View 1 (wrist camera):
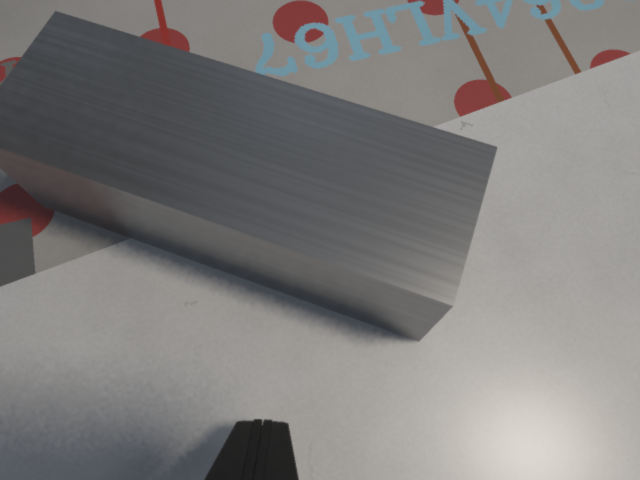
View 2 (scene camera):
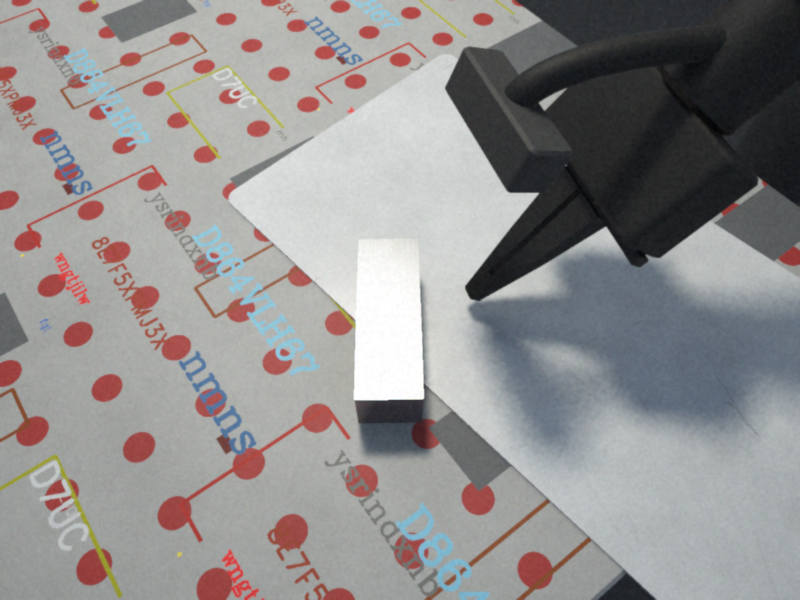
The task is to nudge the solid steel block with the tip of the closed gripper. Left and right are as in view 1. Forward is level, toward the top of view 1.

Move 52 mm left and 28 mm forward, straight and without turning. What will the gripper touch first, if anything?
Nothing
